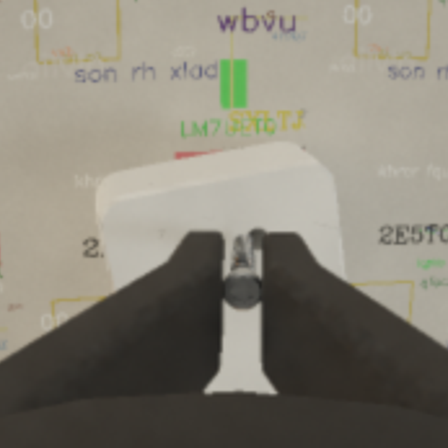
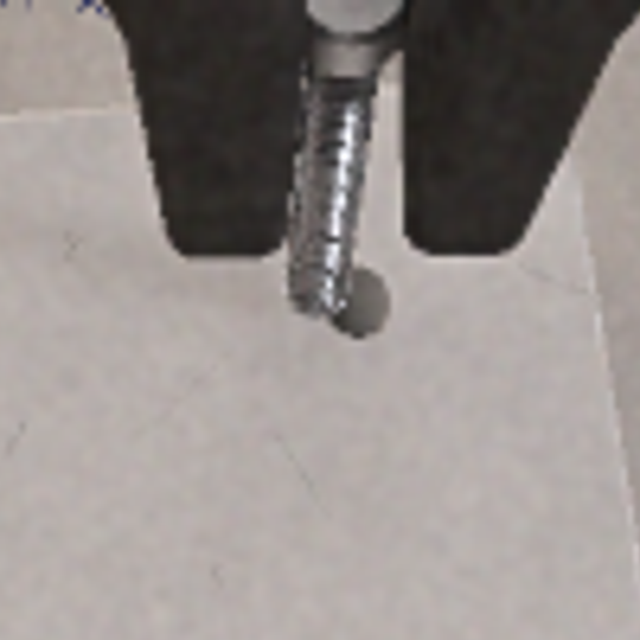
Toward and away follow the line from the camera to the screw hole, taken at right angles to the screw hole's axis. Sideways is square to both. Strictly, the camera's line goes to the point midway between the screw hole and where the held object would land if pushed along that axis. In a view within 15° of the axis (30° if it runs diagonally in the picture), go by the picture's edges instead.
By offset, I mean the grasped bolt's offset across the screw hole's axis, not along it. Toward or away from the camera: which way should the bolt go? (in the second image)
Away from the camera
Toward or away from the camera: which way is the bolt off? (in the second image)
Toward the camera
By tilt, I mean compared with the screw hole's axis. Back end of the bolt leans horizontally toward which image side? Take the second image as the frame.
Left
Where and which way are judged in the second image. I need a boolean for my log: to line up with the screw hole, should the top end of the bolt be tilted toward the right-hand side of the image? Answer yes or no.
yes
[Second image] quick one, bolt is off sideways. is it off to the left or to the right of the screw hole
to the left
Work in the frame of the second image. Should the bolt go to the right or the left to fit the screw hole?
It should go to the right.
